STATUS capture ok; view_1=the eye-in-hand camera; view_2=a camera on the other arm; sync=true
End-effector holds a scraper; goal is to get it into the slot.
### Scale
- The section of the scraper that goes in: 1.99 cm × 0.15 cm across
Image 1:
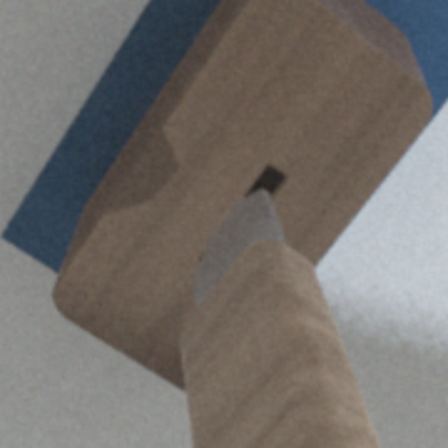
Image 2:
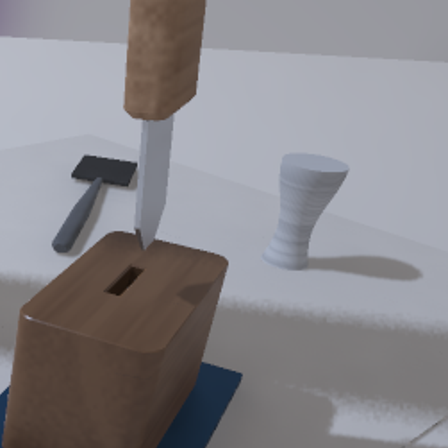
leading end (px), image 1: (225, 220)
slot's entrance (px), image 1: (240, 219)
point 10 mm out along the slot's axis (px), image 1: (239, 240)
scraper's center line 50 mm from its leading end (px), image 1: (258, 355)
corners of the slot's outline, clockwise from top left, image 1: (267, 164), (285, 177), (214, 272), (197, 260)
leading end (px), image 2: (147, 245)
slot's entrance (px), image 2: (125, 279)
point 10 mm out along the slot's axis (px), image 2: (133, 244)
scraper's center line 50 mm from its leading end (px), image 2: (165, 36)
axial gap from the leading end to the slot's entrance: 11.5 mm
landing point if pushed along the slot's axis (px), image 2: (138, 285)
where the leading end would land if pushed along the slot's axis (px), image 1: (227, 197)

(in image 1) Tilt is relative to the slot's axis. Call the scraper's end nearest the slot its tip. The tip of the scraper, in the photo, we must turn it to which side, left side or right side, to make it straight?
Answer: right

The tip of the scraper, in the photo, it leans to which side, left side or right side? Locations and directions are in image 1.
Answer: left

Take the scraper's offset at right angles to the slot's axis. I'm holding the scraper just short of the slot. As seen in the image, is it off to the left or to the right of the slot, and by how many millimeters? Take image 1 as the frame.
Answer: To the left, 2.7 mm

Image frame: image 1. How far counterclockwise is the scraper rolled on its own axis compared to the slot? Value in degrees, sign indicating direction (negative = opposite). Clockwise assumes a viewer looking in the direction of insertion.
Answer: -2

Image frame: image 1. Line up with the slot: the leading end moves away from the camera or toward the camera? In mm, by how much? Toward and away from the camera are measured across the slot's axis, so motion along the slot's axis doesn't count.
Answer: away, 4.0 mm

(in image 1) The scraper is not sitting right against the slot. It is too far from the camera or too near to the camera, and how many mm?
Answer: Too near to the camera, by 4.0 mm.

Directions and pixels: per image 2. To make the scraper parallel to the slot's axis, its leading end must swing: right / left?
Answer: left
